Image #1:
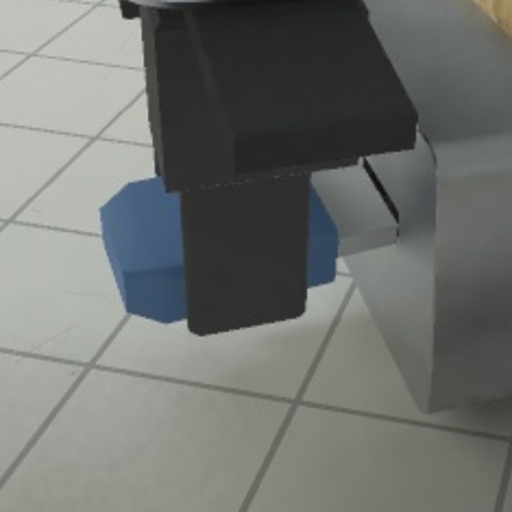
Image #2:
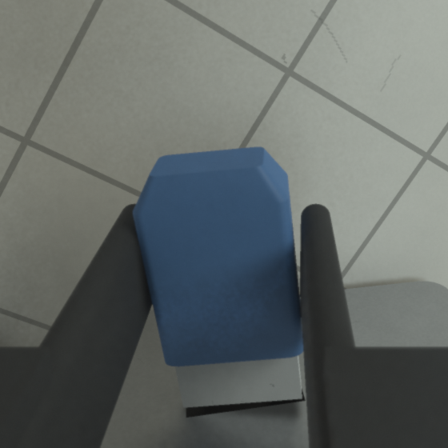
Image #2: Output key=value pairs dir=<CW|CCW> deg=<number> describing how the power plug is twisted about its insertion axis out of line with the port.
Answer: dir=CW deg=10

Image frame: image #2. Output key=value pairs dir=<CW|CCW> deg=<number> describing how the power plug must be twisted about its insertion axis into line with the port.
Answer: dir=CCW deg=10

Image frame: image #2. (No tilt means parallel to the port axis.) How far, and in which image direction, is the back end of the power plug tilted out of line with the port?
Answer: 6° to the left

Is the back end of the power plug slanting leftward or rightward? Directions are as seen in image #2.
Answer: It slants leftward.
